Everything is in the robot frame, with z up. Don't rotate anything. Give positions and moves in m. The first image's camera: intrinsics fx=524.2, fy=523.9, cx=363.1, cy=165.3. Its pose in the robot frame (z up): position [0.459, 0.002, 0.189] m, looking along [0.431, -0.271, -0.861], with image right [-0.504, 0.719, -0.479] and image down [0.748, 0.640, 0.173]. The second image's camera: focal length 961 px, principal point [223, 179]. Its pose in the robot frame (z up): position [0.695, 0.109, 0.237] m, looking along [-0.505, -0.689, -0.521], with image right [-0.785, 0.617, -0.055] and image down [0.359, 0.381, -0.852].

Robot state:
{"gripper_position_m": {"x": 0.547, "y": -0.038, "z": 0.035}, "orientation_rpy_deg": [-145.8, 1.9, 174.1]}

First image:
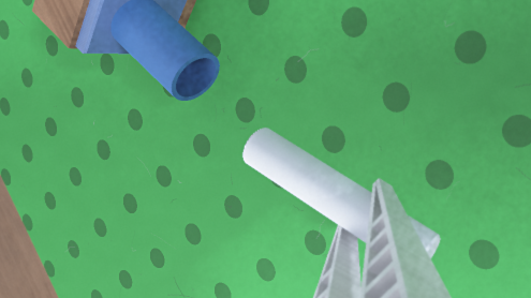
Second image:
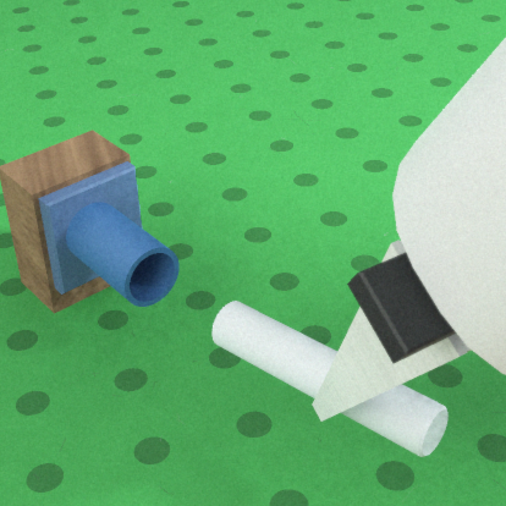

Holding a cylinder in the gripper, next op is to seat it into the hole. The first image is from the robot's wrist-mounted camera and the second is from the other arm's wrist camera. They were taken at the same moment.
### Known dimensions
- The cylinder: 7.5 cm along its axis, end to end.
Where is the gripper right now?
{"x": 0.547, "y": -0.038, "z": 0.035}
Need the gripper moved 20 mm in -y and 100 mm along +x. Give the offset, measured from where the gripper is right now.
{"x": 0.100, "y": -0.020, "z": 0.000}
